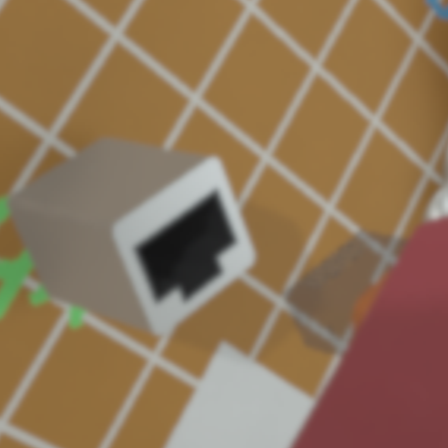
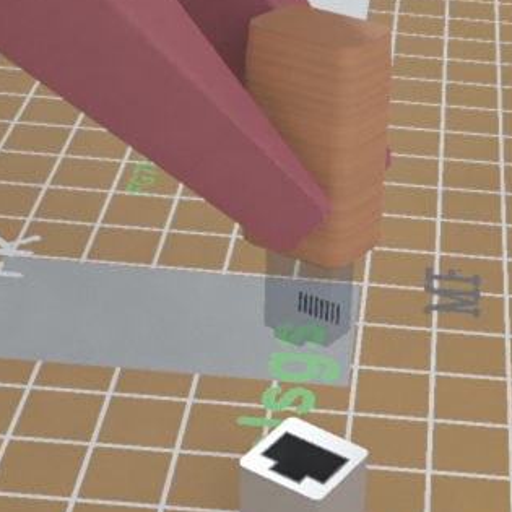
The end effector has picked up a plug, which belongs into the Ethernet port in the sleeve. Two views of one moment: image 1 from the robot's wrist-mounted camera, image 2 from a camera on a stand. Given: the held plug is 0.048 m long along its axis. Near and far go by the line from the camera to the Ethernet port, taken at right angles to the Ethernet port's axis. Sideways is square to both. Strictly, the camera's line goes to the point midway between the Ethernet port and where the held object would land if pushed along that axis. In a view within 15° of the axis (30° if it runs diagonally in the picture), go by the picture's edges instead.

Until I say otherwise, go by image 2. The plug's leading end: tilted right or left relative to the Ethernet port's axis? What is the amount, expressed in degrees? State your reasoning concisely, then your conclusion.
Leading end at [306, 328]
30 mm back along its center line: [315, 148]
If it were straight, that would be at [314, 156]
The difference has a component of 0.5 px right
At about 6.96 px/mm, that's 0.5 / 6.96 = 0.1 mm
Its tail end leans asin(0.1 / 30) = 0° that way
=> 0°
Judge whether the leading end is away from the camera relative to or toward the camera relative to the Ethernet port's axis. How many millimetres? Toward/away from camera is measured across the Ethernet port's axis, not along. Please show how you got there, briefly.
Image 2: leading end at [306, 328], Ethernet port at [304, 457]
Image 1: leading end at [332, 287], Ethernet port at [187, 244]
Let g be the gap along the axis, d the offset away from image 2's camera, and s the offset to the right in image 2
s ≈ -0.5 mm
In image 2 it looks 19.9 mm out along the axis: 0.77 g + 0.64 d = 19.9
In image 1 it looks 15.6 mm out along the axis: 0.63 g - 0.76 d + 0.16 s = 15.6
Solving: g = 25.5 mm, d = 0.5 mm
=> 0.5 mm away
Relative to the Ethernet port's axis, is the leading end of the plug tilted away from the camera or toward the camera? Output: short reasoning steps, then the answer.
Leading end at [306, 328]
30 mm back along its center line: [315, 148]
If it were straight, that would be at [314, 156]
The difference has a component of 9.1 px away from the camera
At about 3.24 px/mm, that's 9.1 / 3.24 = 2.8 mm
Its tail end leans asin(2.8 / 30) = 5° that way, so its leading end points toward the camera
=> Toward
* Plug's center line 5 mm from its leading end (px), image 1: [363, 294]
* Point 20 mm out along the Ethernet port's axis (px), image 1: [302, 274]
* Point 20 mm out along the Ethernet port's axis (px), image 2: [309, 358]
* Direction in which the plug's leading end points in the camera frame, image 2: [-0.08, 0.87, 0.49]
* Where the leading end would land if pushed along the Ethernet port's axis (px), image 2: [301, 455]
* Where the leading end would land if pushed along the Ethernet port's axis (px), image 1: [182, 247]
